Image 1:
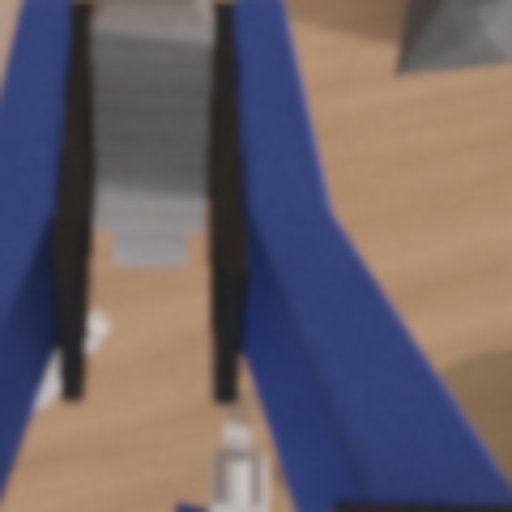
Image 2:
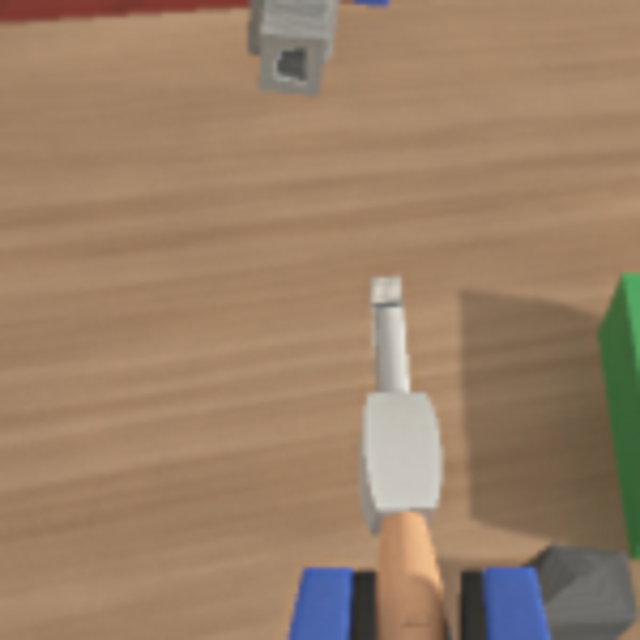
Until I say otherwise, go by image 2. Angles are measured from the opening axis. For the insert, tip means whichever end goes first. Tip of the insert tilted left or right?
Left
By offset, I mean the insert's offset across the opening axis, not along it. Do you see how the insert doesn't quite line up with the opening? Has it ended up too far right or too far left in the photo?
It's ended up too far right.
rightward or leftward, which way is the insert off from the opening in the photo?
rightward
